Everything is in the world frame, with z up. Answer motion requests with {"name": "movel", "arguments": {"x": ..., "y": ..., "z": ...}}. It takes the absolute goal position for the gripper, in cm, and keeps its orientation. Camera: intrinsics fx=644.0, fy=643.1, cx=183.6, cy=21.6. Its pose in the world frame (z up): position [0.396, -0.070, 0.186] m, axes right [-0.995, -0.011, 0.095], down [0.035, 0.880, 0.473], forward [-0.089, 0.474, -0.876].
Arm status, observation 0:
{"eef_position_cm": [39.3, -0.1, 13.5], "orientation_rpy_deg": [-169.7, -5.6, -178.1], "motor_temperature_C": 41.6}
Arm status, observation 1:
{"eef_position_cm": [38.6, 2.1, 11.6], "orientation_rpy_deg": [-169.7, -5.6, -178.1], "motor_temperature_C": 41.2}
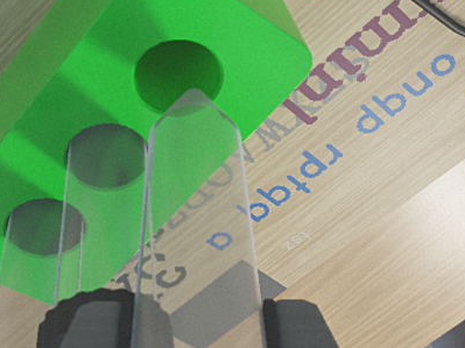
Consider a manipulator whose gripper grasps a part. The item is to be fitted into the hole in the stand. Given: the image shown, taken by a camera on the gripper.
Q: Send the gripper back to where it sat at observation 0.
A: {"name": "movel", "arguments": {"x": 39.3, "y": -0.1, "z": 13.5}}
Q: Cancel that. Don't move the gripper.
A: {"name": "movel", "arguments": {"x": 38.6, "y": 2.1, "z": 11.6}}
